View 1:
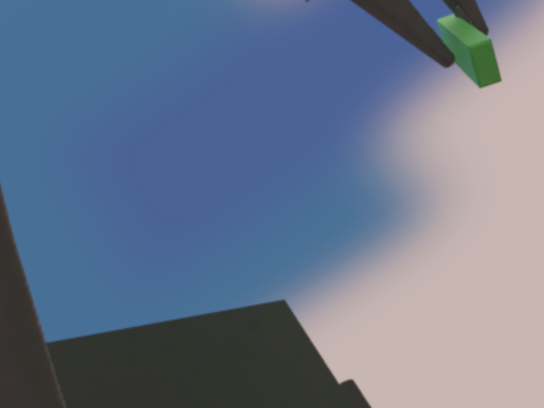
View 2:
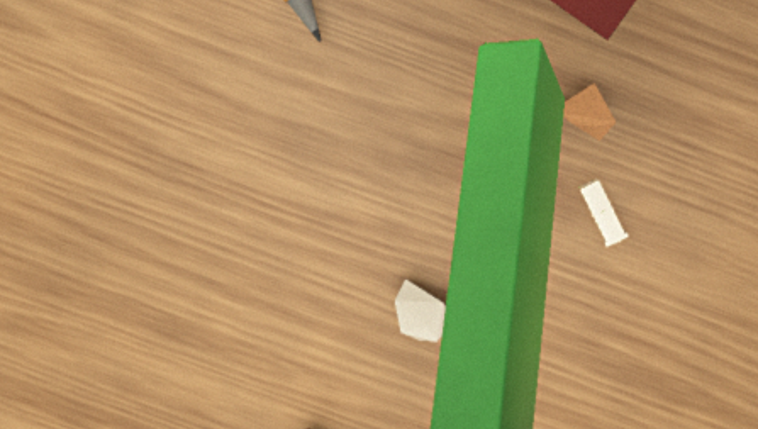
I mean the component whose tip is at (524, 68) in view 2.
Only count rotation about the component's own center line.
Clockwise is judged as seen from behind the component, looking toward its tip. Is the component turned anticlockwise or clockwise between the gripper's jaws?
Anticlockwise
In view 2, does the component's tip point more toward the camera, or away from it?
Away
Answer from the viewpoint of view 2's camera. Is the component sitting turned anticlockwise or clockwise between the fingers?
Anticlockwise
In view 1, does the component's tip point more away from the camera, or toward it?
Toward
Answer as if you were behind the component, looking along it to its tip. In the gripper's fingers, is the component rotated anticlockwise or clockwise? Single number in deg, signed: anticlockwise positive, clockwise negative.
18.4
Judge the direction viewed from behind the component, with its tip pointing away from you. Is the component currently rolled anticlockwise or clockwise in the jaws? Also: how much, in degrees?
18.4° anticlockwise
